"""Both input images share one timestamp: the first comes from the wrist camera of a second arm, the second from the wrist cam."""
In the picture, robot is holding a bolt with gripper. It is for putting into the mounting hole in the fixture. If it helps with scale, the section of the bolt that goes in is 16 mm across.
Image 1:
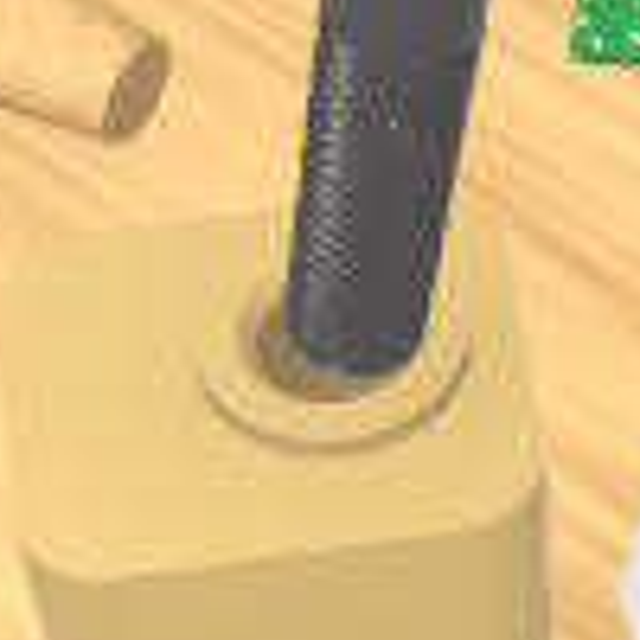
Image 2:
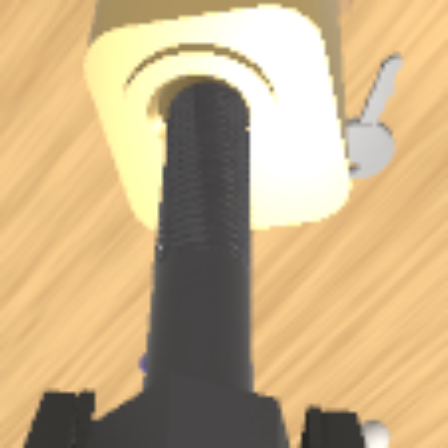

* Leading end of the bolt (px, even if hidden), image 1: x=354, y=321
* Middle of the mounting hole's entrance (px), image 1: x=330, y=327
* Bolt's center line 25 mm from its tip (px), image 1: x=377, y=179
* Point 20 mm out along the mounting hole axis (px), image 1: x=315, y=210
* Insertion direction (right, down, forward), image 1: [0.02, 0.59, 0.80]
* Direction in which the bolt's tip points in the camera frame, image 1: [-0.13, 0.56, 0.82]
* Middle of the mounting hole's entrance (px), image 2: x=198, y=114
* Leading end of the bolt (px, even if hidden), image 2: x=208, y=115
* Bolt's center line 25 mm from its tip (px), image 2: x=205, y=188
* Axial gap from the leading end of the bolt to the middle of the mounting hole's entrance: 3.9 mm
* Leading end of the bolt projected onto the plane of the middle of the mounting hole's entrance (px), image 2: x=209, y=102
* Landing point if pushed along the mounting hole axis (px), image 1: x=357, y=343

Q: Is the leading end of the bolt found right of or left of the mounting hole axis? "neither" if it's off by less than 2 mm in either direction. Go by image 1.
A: Right

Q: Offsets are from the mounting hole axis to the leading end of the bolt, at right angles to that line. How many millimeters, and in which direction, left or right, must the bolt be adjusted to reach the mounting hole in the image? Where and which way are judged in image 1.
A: 2.7 mm, left

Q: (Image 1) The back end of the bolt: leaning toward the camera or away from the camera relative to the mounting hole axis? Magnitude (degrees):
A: Toward, 3°

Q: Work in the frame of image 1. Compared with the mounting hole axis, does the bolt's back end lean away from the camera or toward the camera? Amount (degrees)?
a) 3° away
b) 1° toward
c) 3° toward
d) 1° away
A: c

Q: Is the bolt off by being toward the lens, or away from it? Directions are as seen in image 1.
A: Toward the lens, 2.6 mm.

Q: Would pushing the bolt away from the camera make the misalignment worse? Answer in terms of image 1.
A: No

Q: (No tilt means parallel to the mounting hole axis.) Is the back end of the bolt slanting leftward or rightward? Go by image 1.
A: It slants rightward.

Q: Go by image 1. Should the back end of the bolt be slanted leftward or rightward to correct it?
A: It should be slanted leftward.

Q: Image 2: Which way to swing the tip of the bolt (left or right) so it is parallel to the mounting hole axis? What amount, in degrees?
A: Right, 1°
